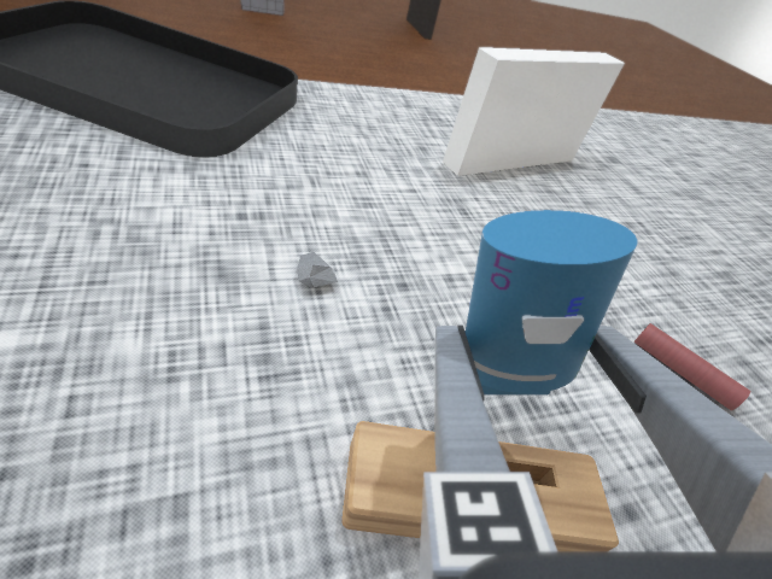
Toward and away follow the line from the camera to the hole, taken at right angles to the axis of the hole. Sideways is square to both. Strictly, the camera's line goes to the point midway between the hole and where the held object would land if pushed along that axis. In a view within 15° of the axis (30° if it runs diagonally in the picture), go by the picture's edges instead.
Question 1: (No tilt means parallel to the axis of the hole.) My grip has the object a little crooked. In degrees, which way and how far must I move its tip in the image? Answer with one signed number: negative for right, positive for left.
10°
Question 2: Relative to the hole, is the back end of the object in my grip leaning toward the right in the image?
No
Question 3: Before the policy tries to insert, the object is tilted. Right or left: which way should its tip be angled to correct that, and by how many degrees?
Left, 10 degrees
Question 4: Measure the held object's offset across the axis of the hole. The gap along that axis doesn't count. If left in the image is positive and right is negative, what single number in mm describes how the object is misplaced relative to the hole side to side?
+20.2 mm
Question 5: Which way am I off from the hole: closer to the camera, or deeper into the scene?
Deeper into the scene.
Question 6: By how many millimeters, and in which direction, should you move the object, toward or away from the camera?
2.5 mm toward the camera
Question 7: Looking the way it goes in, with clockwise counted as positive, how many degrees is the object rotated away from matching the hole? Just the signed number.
-3
